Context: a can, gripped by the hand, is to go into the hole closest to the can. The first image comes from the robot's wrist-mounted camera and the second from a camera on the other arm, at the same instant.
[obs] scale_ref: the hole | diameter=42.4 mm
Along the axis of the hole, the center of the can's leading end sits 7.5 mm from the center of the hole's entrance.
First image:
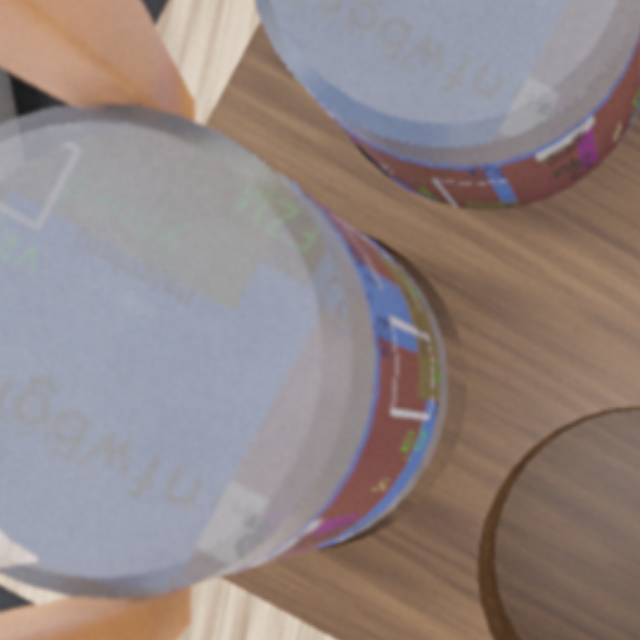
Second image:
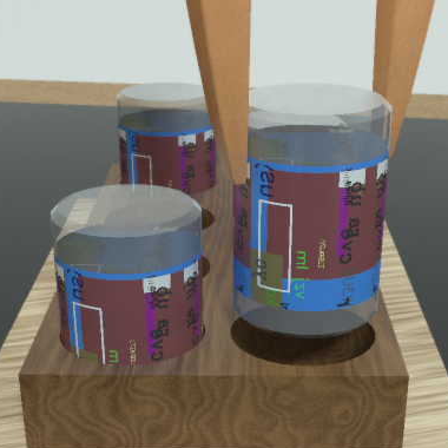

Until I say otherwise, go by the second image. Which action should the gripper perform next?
It's lined up and straight, so push it straight in.
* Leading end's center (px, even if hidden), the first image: (283, 383)
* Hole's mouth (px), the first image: (302, 385)
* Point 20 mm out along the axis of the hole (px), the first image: (261, 378)
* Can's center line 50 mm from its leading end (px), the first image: (140, 358)
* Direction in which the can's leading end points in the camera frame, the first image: [0.01, -0.03, 1.00]
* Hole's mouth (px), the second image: (302, 332)
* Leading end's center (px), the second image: (304, 309)
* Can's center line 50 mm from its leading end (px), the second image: (311, 137)
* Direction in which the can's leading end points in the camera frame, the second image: [0.00, 0.89, 0.45]
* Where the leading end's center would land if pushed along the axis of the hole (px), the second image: (303, 332)
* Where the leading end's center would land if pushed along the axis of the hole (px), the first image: (298, 386)
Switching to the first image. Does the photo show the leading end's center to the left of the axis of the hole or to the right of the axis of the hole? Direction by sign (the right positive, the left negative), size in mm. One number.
0
